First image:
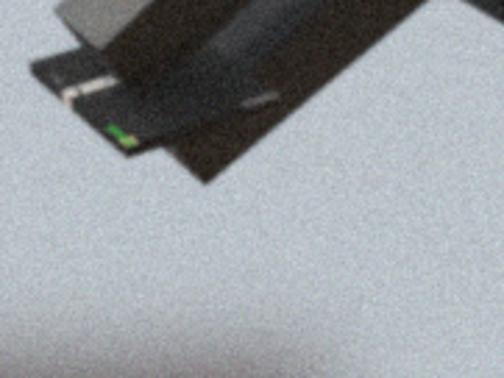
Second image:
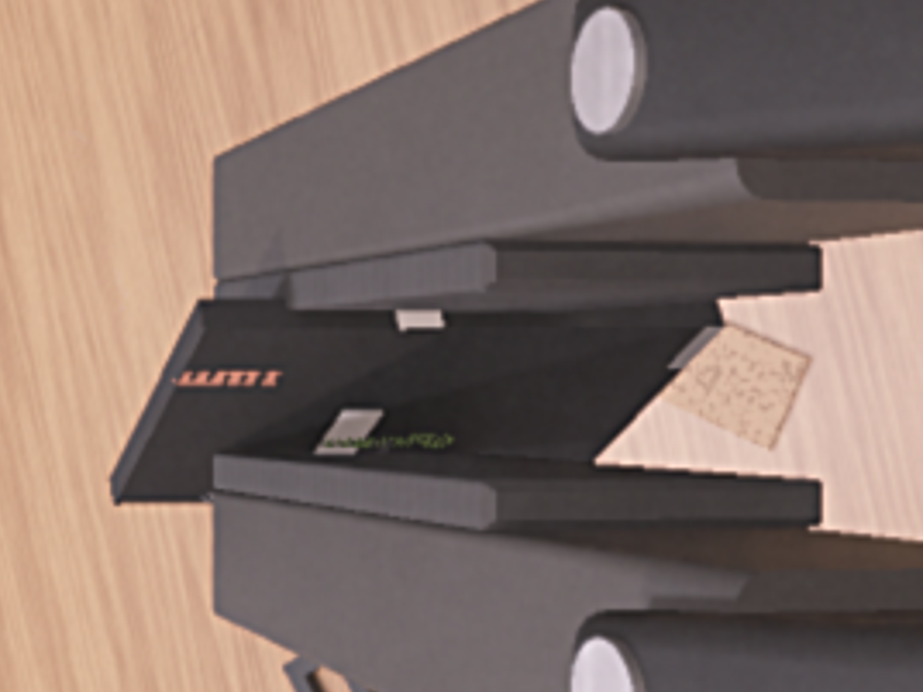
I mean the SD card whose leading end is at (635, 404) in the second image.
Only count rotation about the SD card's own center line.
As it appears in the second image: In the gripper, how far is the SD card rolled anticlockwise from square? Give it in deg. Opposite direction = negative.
28.2

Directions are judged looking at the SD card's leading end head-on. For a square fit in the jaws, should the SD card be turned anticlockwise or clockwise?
anticlockwise

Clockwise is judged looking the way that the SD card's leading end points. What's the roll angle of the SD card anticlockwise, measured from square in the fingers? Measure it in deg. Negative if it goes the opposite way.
28.2

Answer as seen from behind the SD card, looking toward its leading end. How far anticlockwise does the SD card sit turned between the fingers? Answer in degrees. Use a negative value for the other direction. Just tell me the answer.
28.2
